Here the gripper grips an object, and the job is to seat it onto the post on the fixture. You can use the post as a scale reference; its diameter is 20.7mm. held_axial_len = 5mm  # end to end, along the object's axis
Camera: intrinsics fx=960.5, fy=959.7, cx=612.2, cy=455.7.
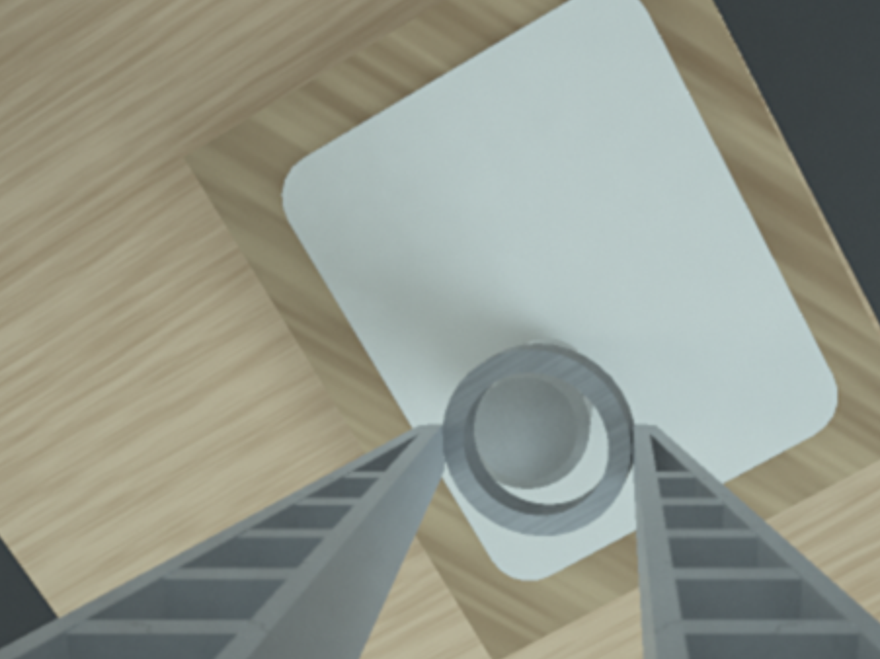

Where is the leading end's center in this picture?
(543, 436)

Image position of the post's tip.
(525, 428)

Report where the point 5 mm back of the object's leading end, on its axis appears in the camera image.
(535, 445)

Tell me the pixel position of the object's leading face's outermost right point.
(636, 440)

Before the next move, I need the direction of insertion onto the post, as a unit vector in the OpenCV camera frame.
[0.00, -0.19, 0.98]

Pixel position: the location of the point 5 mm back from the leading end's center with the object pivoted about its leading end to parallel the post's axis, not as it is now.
(541, 441)

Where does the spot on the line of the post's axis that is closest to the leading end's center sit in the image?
(520, 437)

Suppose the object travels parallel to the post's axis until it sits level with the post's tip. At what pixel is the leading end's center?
(546, 428)

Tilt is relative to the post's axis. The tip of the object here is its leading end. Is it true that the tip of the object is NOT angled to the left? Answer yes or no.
yes

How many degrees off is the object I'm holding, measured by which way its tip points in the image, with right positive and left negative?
10.3°

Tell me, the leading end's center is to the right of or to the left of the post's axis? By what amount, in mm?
3.4 mm right

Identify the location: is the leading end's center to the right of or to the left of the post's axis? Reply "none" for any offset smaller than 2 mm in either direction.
right
